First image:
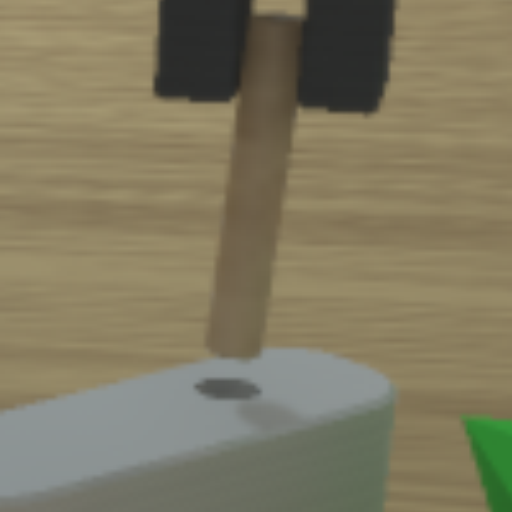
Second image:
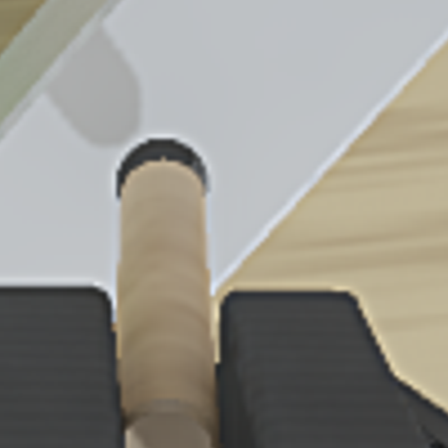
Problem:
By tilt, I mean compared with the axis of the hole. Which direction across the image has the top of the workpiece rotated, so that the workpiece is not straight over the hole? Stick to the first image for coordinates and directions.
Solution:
Right

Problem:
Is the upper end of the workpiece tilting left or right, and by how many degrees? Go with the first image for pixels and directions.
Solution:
Right, 3 degrees

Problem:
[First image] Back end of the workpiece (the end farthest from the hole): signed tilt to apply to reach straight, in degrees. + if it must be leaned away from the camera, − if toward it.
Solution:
-8°

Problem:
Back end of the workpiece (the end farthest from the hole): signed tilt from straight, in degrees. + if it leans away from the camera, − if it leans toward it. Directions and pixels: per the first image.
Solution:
8°

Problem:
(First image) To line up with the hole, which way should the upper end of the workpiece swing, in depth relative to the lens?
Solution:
Toward the lens
